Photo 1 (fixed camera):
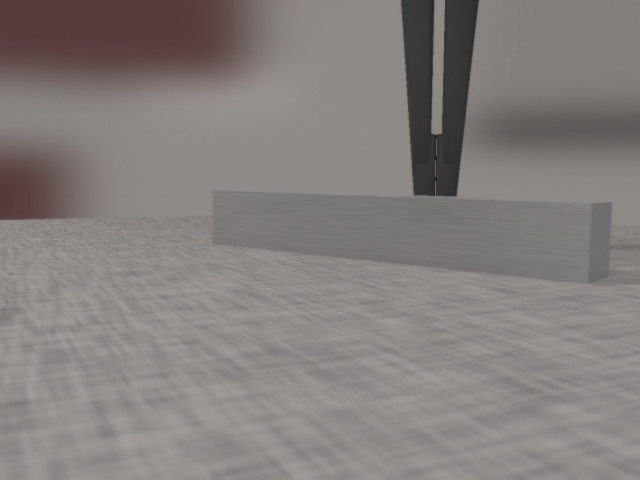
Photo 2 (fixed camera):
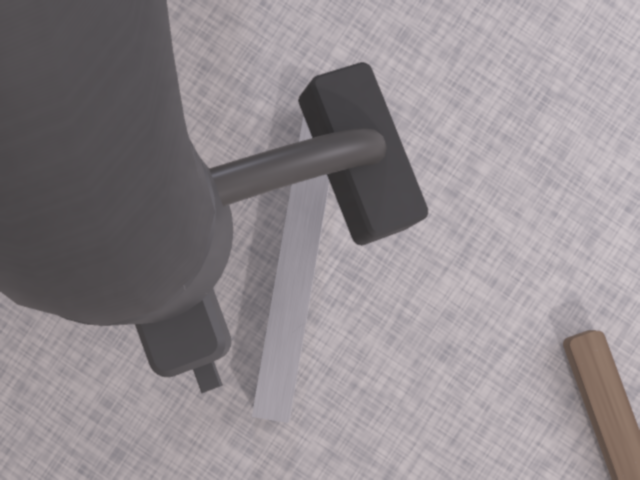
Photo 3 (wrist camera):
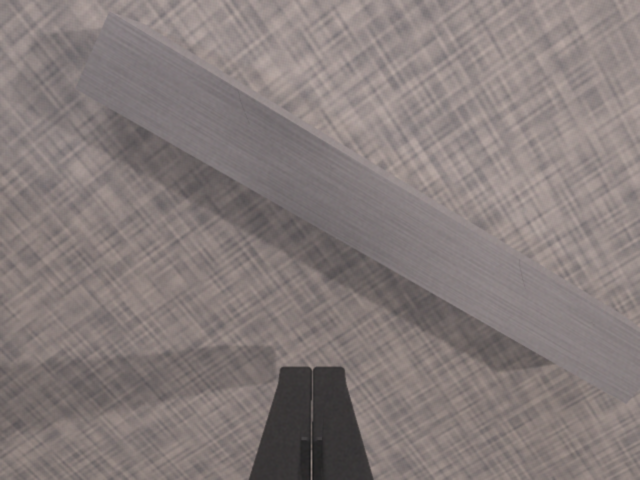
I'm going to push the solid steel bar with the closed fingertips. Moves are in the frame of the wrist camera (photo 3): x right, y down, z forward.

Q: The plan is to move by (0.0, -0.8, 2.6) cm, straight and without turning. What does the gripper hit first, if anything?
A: The table
